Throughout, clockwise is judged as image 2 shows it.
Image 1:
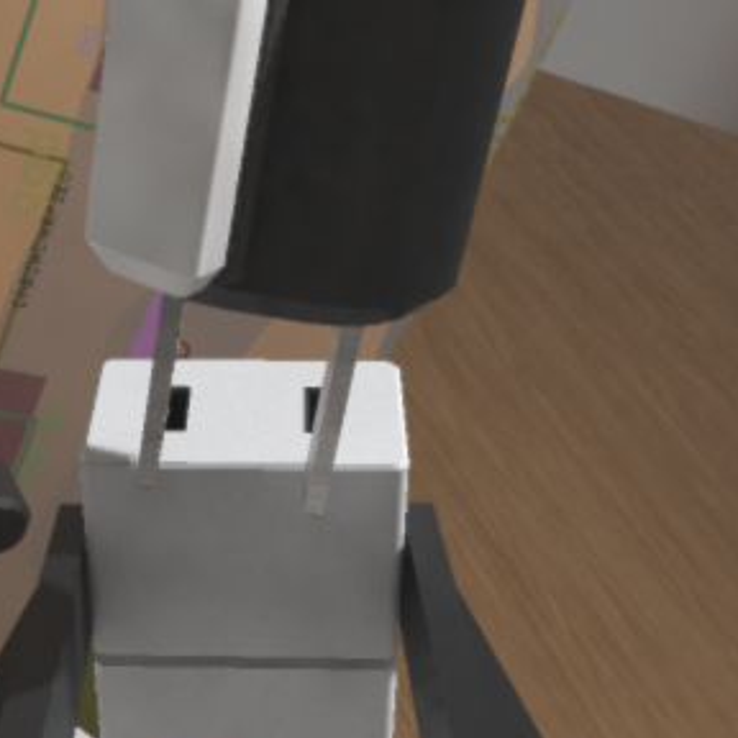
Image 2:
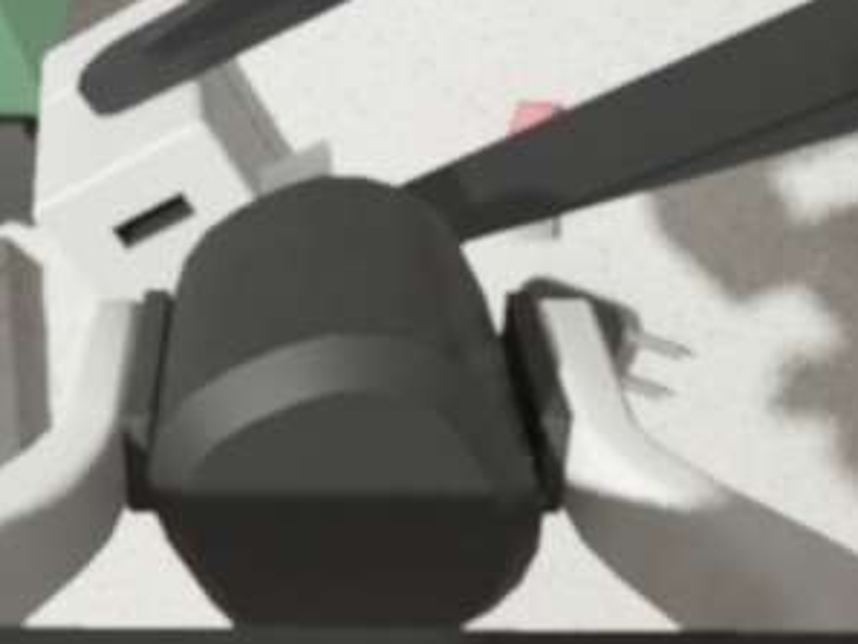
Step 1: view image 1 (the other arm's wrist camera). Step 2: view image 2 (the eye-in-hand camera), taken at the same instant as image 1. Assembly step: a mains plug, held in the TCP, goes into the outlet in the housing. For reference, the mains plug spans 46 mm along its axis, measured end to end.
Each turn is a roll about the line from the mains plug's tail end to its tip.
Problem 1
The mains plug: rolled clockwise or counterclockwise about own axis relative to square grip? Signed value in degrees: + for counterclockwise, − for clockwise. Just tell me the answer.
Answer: +28

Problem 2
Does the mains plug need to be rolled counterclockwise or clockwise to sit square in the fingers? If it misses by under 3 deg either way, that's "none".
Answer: clockwise
